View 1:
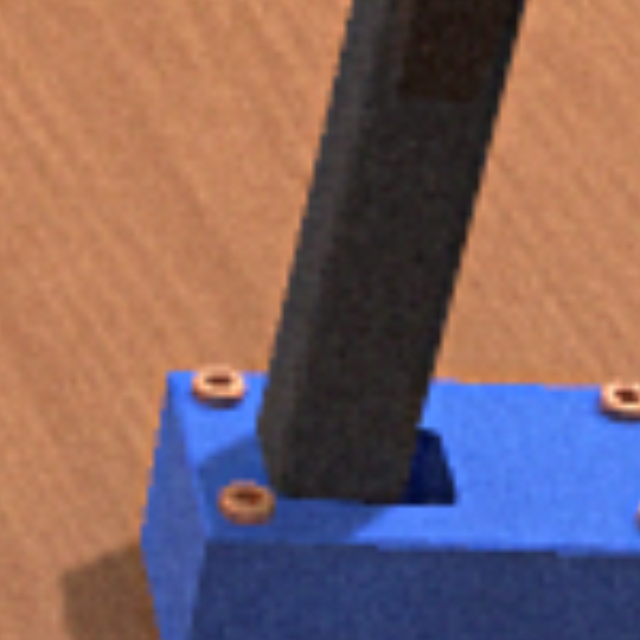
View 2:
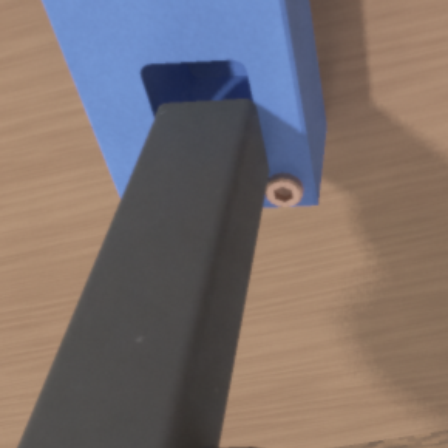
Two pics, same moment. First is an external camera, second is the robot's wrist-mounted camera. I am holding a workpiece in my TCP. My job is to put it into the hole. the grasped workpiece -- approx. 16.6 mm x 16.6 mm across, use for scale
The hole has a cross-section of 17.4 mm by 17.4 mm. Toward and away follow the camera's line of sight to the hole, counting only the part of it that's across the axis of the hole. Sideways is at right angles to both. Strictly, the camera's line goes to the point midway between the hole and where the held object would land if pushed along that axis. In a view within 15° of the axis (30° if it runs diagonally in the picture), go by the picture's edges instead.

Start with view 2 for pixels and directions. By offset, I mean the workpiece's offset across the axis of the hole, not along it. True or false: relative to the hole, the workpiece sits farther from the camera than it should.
True
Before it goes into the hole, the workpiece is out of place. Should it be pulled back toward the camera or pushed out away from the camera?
Pulled back
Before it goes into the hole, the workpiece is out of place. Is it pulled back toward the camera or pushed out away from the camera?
Pushed out
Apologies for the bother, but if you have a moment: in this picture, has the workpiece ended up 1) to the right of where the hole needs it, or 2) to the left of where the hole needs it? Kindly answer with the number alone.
1
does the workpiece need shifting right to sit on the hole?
no
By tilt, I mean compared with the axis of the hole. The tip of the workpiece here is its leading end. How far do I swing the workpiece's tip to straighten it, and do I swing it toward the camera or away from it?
2°, toward the camera
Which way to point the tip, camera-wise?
Toward the camera.
